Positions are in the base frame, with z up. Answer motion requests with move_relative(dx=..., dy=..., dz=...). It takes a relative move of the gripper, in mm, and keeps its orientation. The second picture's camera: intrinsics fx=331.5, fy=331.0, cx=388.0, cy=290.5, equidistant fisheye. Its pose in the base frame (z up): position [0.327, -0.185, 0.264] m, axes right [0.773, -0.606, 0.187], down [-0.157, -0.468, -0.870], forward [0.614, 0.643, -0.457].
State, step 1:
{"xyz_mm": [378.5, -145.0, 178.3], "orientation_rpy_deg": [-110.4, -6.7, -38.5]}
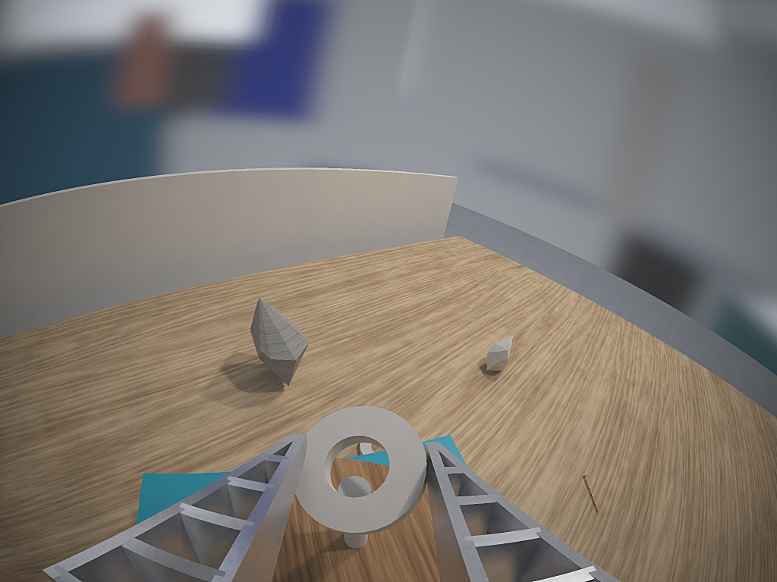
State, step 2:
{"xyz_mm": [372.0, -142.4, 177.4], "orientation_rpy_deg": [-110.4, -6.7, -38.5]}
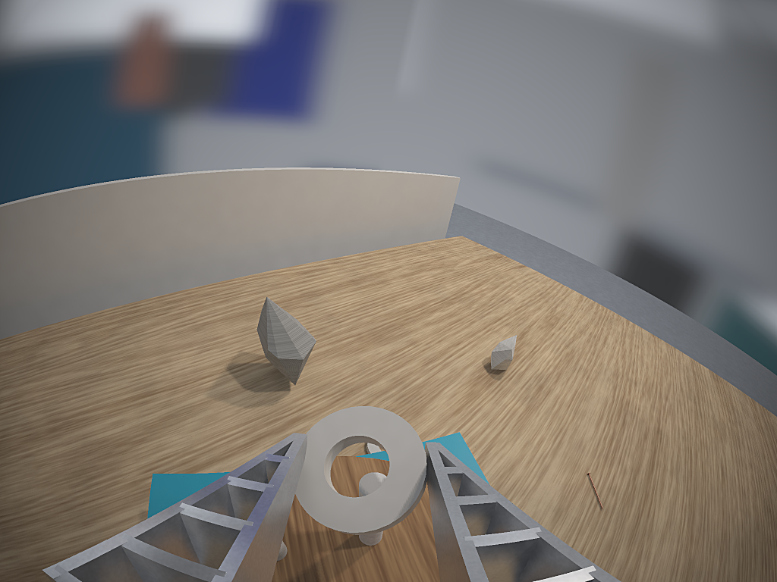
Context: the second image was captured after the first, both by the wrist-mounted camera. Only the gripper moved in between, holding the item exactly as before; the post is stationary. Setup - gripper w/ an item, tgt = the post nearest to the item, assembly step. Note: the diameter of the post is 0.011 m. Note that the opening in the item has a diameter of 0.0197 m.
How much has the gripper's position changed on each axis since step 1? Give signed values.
[-6.5, 2.6, -0.9]
